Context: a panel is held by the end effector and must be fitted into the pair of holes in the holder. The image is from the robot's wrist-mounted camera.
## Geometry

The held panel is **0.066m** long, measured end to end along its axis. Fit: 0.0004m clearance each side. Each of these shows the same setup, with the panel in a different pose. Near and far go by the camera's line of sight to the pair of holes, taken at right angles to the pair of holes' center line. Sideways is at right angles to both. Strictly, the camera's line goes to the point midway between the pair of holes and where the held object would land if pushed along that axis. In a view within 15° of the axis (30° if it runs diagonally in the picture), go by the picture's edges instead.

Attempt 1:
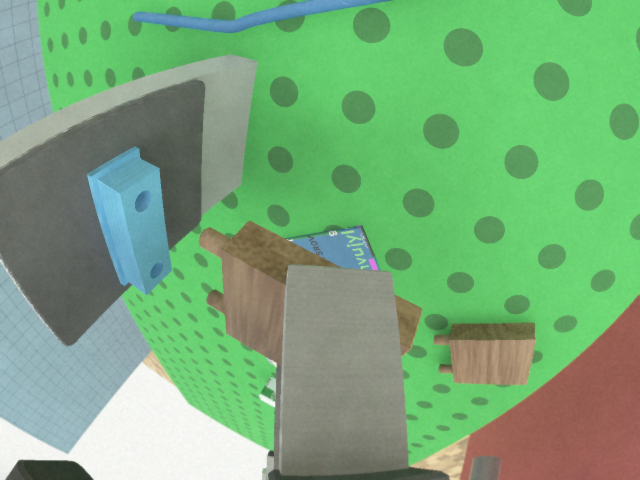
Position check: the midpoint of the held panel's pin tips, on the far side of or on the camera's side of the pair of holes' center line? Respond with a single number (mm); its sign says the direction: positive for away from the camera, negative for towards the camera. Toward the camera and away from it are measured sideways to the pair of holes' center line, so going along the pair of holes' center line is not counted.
7
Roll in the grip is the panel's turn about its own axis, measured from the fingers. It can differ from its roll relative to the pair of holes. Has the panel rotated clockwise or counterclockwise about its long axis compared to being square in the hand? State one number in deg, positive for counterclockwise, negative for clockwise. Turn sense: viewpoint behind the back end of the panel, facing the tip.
-8
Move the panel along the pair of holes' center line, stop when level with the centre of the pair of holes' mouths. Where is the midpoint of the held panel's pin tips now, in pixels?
(161, 241)

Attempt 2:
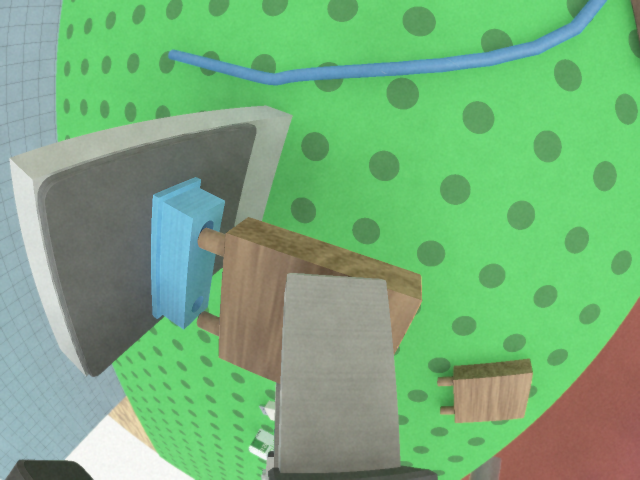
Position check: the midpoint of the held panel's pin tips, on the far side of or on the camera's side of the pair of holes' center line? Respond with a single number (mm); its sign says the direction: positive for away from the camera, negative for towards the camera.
-2
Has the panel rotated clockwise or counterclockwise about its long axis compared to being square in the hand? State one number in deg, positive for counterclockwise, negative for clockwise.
-27
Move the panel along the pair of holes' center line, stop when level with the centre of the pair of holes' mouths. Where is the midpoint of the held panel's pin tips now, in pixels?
(194, 277)

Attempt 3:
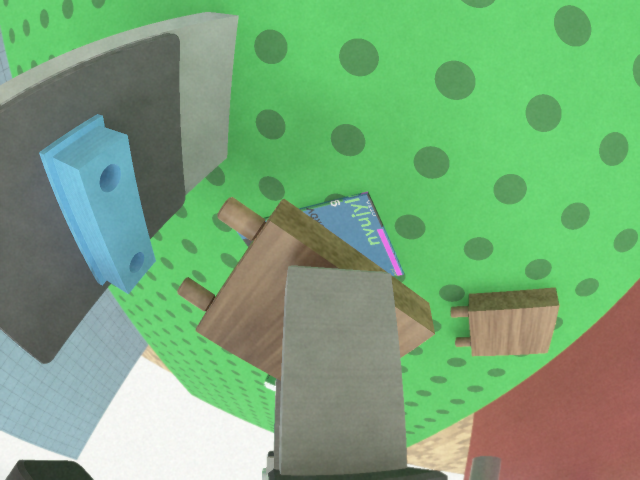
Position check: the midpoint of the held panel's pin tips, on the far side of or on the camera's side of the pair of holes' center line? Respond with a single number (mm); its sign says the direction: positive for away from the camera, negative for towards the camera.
10
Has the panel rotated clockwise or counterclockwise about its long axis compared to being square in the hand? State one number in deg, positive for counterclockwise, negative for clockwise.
-25
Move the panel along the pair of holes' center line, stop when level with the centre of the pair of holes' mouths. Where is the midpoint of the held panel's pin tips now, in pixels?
(145, 223)

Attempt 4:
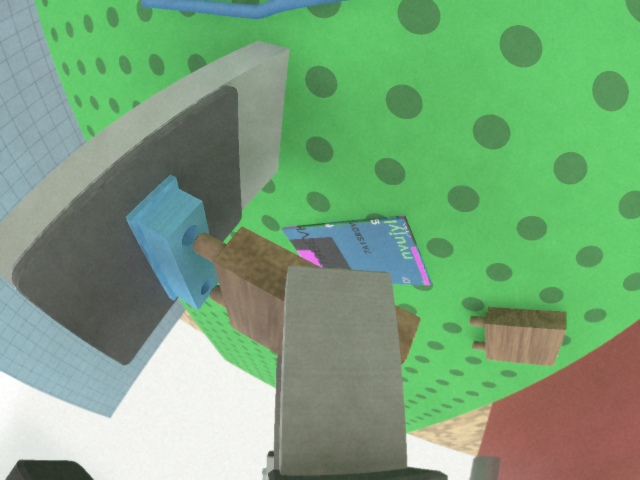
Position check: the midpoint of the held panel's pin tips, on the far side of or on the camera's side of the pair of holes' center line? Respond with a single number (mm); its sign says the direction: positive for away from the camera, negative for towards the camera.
0
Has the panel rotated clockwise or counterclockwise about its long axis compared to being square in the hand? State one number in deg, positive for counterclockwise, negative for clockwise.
0
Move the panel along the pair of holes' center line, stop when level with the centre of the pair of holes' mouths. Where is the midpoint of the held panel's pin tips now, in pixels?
(199, 264)

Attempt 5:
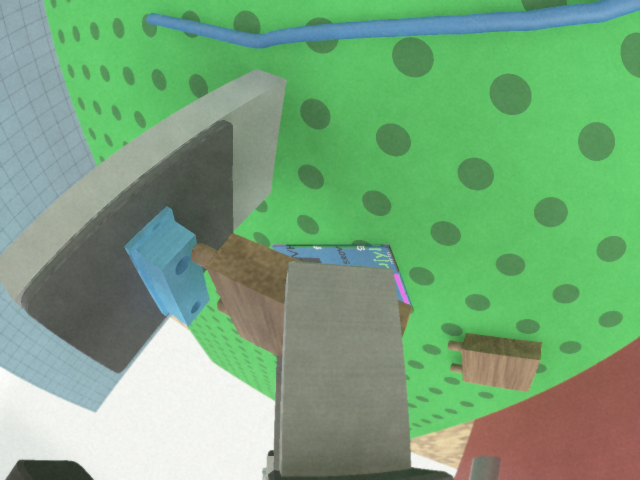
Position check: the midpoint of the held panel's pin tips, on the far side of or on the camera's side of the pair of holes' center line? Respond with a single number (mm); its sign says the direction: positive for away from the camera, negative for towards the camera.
-4
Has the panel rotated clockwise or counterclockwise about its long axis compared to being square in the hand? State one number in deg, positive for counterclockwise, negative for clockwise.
0
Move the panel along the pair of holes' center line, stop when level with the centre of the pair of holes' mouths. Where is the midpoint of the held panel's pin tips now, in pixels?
(196, 271)

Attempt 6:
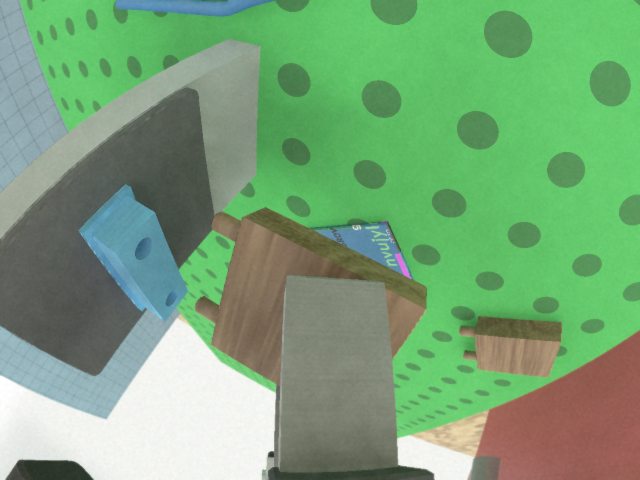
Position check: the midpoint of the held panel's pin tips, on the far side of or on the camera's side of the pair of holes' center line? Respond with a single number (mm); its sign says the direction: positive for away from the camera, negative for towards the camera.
4
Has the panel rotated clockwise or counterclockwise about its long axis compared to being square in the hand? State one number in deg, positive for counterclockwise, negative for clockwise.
-31
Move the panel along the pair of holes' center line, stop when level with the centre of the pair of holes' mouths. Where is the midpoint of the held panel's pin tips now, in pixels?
(182, 250)

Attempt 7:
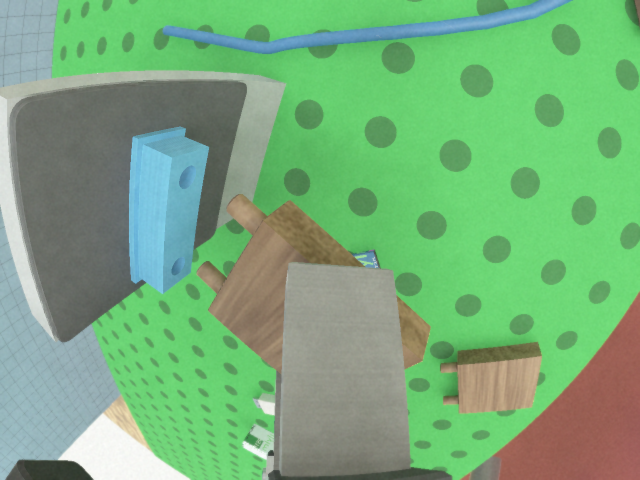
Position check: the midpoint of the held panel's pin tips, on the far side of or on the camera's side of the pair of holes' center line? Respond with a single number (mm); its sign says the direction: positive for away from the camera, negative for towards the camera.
2
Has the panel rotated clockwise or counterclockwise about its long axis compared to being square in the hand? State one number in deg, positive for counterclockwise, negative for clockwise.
-18
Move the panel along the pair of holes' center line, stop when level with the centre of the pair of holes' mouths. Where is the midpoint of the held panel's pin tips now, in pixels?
(187, 222)

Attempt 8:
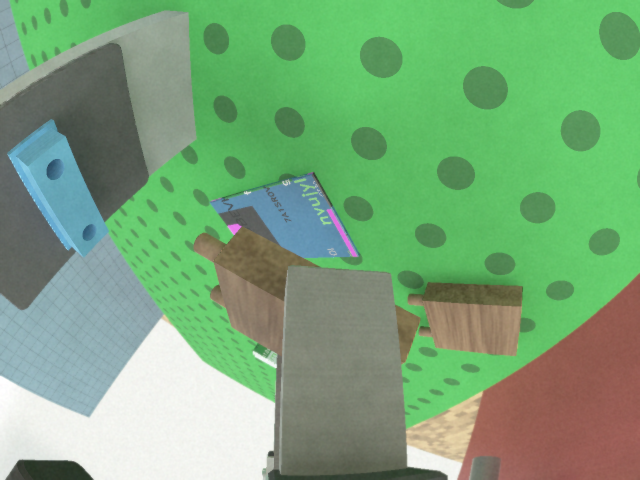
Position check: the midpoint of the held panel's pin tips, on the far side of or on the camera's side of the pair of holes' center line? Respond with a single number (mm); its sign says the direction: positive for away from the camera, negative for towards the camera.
20
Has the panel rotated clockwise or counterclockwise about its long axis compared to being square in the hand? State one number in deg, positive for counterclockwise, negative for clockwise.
0
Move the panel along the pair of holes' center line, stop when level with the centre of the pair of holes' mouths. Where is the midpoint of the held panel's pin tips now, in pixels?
(112, 208)
